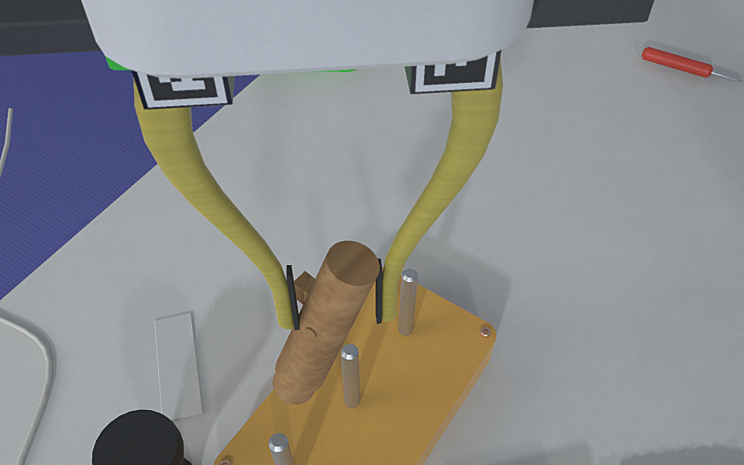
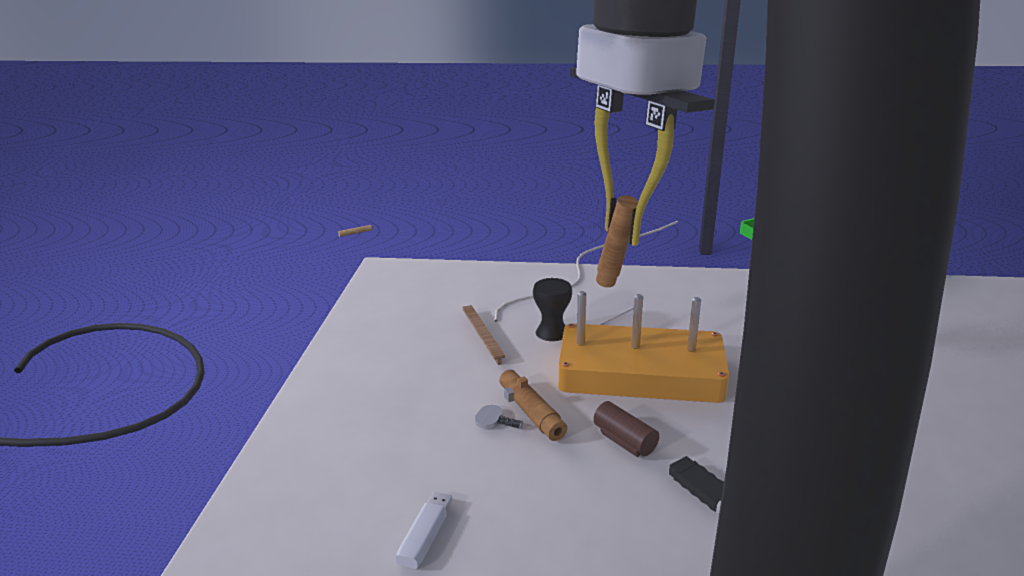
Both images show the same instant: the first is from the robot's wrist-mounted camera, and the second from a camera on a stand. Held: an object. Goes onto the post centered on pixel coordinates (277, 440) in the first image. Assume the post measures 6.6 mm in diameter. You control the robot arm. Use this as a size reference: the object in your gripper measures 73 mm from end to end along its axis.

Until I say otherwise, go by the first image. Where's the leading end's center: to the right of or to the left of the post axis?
Right
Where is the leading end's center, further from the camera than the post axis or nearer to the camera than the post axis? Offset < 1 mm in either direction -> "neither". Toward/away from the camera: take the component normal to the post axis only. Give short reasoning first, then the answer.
The first image: leading end at (294, 384), post at (277, 440)
The second image: leading end at (605, 280), post at (582, 292)
Let g be the gap along the axis, d the offset away from the first image's camera, and s the offset to the right in the first image
s ≈ 9.6 mm
In the first image it looks 16.0 mm out along the axis: 0.38 g + 0.92 d - 0.05 s = 16.0
In the second image it looks 8.8 mm out along the axis: 0.88 g + 0.35 d - 0.31 s = 8.8
Solving: g = 7.5 mm, d = 14.8 mm
So: Further
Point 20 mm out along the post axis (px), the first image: (270, 416)
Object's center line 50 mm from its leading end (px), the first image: (331, 307)
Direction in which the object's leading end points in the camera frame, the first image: [-0.30, 0.60, 0.74]
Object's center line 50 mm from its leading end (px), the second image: (620, 228)
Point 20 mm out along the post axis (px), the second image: (582, 267)
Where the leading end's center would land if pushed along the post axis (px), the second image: (605, 289)
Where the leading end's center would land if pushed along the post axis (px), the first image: (295, 393)
